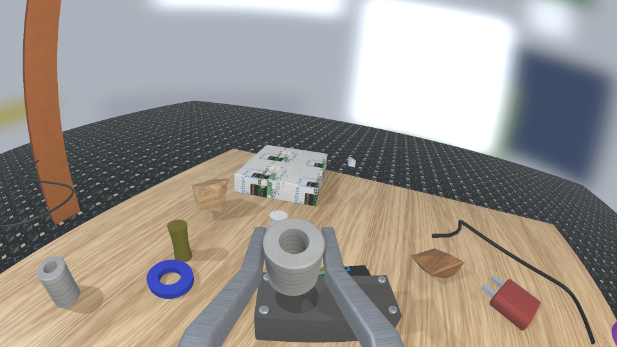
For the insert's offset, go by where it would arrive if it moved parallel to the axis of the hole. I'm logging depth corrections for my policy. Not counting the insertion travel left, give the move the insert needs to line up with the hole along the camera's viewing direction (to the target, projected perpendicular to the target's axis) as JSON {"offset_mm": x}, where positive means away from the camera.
{"offset_mm": 8}
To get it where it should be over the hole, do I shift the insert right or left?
right
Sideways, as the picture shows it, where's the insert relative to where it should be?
Too far left
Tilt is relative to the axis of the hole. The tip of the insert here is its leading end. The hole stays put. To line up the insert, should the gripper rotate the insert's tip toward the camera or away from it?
Rotate the tip 17.9° toward the camera.
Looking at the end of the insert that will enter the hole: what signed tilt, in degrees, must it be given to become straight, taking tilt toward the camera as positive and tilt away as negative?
17.9°
